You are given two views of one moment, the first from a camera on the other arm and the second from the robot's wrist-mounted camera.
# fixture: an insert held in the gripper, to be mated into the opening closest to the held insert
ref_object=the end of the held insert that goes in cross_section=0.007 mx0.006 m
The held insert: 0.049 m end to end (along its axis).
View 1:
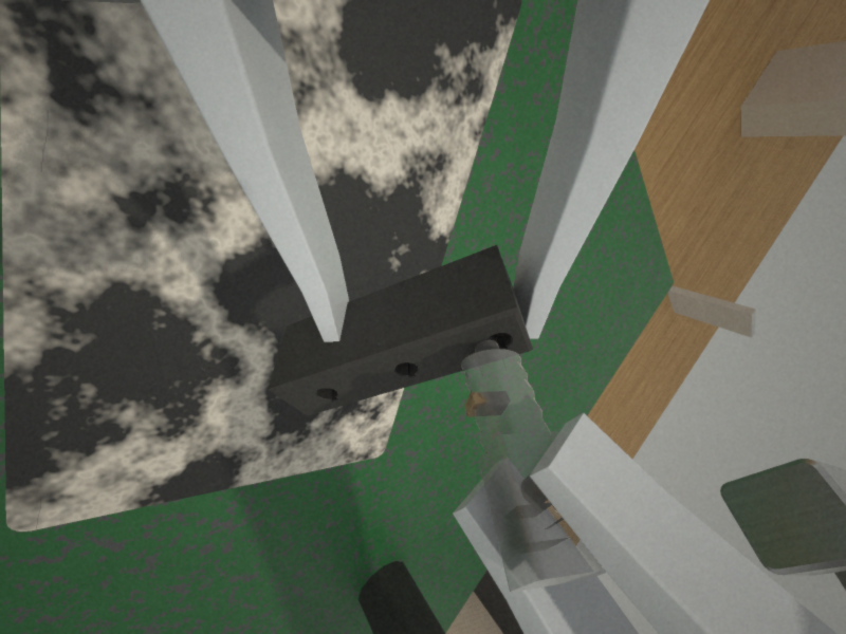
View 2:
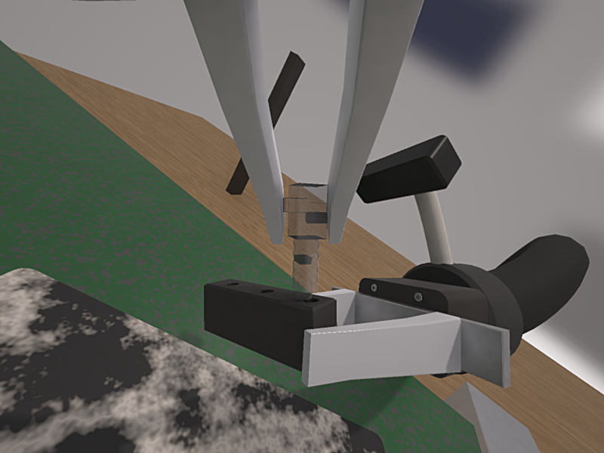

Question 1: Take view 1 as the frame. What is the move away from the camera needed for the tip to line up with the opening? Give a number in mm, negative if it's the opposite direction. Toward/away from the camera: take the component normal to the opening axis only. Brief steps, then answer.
View 1: tip at (486, 346), opening at (499, 341)
View 2: tip at (304, 297), opening at (311, 300)
Let g be the gap along the axis, d the offset away from view 1's camera, and s the offset to the right in view 1
s ≈ -3.6 mm
In view 1 it looks 0.6 mm out along the axis: 0.8 g + 0.6 d + 0.01 s = 0.6
In view 2 it looks 1.0 mm out along the axis: 0.96 g - 0.2 d - 0.19 s = 1.0
Solving: g = 0.4 mm, d = 0.5 mm
Answer: -0.5
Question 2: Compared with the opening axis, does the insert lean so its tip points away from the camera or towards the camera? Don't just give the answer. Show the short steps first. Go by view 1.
If it were straight, the insert would be seen about 53° from end-on
It's seen about 55° from end-on
Its rear end leans 55 - 53 = 2° away from the camera, so its tip points towards the camera
Answer: towards
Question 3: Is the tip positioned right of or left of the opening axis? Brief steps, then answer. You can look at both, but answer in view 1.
Tip at (486, 346), opening at (499, 341)
Gap along the axis ≈ 0.4 mm
Pushed straight in, it lands at (485, 345)
Its miss has a component of 14.2 px left
Scale that way ≈ 3.93 px/mm
Offset = 14.2 / 3.93 = 3.6 mm
Answer: left
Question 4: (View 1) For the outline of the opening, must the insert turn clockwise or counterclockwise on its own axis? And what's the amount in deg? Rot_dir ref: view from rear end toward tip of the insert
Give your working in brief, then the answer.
Across its tip, its midline runs from (475, 347) to (496, 346)
Matched to the opening, that would run from (475, 351) to (497, 342)
So it's rolled about 34° clockwise
Answer: 34° counterclockwise
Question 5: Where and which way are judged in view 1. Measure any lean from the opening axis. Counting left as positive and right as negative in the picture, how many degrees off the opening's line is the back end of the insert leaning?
-5°
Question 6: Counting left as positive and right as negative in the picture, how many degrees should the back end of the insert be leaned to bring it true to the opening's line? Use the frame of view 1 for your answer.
5°
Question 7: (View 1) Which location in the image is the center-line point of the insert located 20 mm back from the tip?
(509, 418)
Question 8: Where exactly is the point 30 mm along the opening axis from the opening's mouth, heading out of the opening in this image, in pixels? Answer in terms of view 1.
(528, 459)
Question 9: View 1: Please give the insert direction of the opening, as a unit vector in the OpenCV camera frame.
[-0.04, -0.73, 0.68]
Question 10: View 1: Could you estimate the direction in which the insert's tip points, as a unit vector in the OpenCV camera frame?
[-0.13, -0.72, 0.68]
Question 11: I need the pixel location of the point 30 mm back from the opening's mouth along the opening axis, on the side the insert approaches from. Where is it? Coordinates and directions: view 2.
(310, 230)
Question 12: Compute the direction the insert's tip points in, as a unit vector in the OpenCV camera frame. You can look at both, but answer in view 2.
[-0.03, 1.00, 0.07]
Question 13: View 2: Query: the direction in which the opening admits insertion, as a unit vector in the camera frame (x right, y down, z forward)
[0.01, 1.00, -0.01]
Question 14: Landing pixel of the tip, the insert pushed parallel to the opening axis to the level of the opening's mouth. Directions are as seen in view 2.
(304, 298)
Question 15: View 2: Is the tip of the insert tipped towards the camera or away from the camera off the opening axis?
away
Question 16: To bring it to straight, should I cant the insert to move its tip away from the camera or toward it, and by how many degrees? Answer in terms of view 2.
Tip toward the camera, 5°
